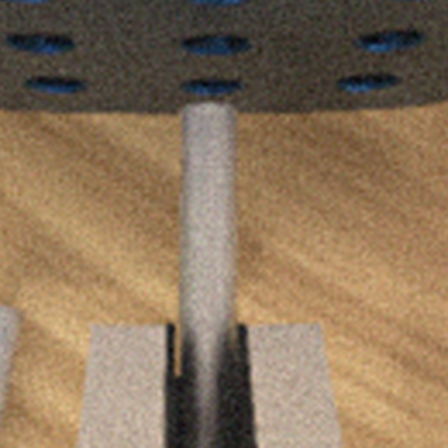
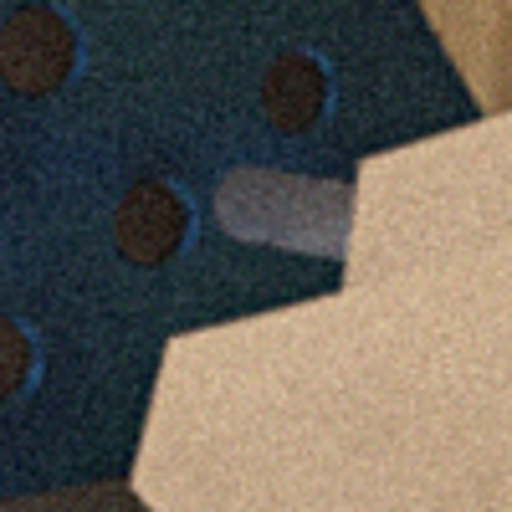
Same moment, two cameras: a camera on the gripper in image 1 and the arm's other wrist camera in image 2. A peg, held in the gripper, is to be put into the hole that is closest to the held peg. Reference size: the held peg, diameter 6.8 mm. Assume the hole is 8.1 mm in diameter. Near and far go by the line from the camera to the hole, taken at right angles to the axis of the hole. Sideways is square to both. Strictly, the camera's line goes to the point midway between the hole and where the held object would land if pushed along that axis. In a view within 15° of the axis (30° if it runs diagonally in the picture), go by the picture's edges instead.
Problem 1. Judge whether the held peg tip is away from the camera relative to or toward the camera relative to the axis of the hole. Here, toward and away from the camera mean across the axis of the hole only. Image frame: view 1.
away
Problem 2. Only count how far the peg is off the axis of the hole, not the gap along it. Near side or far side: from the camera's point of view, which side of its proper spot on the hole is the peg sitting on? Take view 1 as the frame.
Far side
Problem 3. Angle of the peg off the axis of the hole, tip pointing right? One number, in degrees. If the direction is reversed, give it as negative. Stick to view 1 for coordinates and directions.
1
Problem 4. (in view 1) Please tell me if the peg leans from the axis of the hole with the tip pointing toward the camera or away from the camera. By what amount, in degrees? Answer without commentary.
toward, 3°
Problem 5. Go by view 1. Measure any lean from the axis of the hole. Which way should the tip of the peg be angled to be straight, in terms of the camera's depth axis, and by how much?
Away from the camera, 3°
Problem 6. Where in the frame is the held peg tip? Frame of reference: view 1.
(210, 109)
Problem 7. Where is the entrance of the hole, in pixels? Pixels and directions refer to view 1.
(216, 45)
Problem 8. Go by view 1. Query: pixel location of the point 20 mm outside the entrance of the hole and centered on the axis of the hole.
(217, 211)
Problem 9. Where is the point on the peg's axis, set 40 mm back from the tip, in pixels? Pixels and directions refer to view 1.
(205, 437)
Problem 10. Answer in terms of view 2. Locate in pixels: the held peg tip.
(244, 202)
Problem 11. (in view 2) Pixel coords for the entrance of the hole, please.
(156, 224)
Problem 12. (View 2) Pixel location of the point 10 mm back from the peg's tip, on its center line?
(320, 216)
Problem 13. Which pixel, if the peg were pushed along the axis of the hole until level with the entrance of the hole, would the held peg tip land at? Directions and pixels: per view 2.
(200, 191)
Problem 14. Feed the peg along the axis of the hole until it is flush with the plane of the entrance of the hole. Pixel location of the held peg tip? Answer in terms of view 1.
(209, 57)
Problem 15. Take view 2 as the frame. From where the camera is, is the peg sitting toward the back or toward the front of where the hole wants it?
back
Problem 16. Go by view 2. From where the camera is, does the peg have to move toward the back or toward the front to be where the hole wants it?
front
